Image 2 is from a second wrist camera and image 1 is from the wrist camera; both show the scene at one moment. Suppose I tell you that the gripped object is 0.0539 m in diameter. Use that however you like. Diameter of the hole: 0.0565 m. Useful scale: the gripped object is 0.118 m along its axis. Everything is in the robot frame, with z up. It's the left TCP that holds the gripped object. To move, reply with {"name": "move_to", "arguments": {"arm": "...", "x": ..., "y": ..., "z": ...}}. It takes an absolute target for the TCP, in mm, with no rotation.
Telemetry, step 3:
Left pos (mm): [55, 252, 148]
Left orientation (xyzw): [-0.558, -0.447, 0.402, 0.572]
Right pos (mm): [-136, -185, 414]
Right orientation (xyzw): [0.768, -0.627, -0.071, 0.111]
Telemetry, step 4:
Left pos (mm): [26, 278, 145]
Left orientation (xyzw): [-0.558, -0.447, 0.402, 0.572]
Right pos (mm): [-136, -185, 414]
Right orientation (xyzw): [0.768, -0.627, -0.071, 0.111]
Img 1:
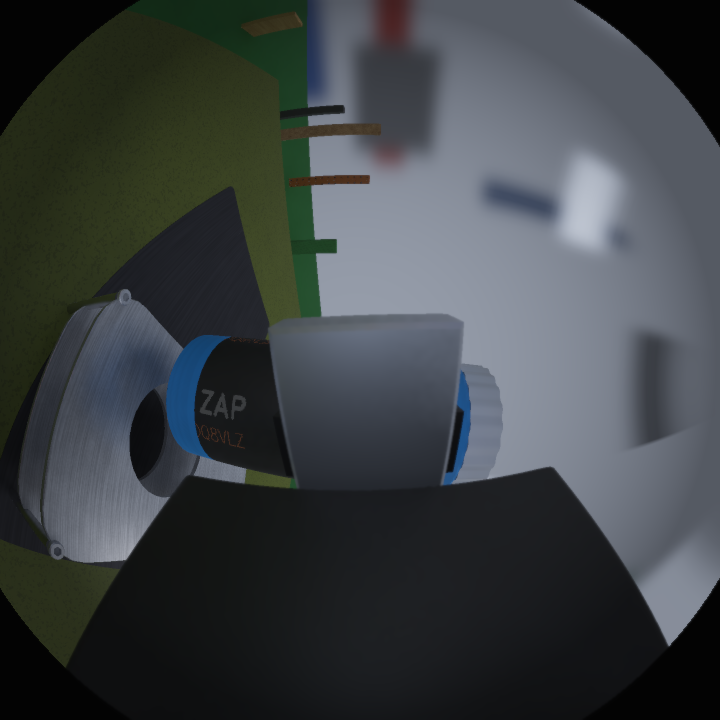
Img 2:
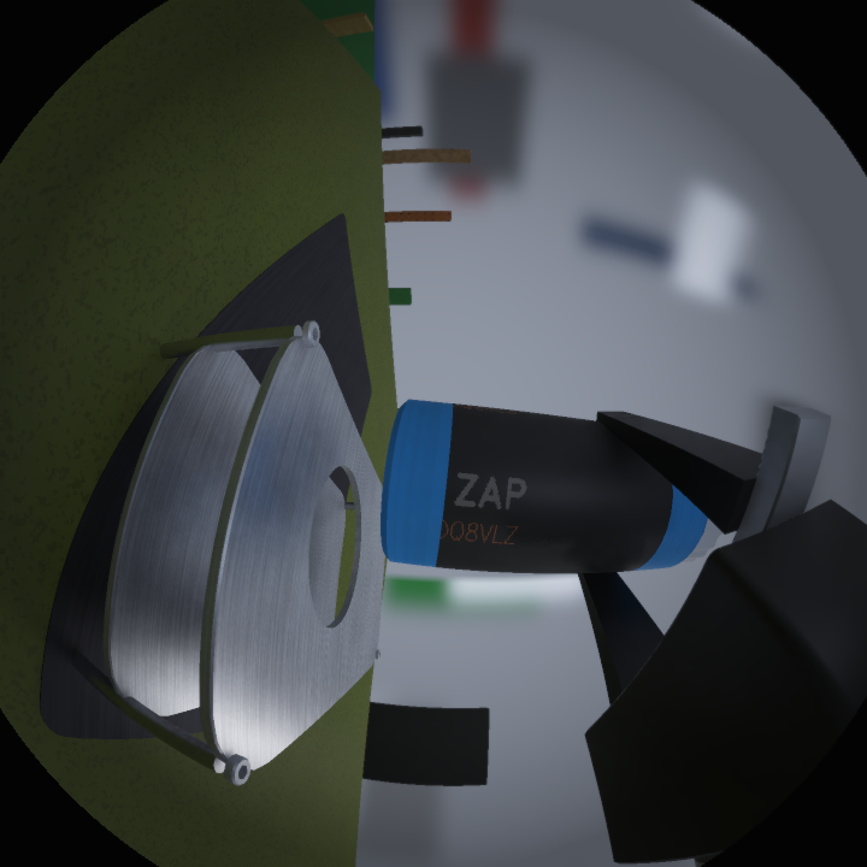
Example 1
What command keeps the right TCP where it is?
{"name": "move_to", "arguments": {"arm": "right", "x": -136, "y": -185, "z": 414}}
